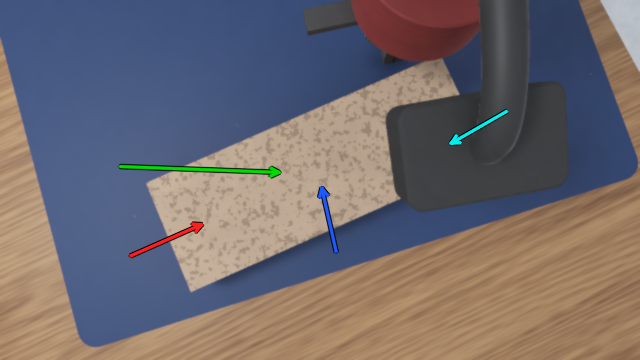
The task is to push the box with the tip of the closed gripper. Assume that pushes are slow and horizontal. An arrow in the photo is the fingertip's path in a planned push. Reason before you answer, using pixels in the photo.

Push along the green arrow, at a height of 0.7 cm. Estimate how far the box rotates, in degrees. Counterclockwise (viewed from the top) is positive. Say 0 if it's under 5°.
Center of mass: [318, 172]
Path: [120, 166] to [278, 172]
The line of the push goes through the center of mass.
The fingertip meets that side 64° from head-on, so it slides along it, and the force ends up right of the center of mass.
That turns it counterclockwise.
Answer: 15
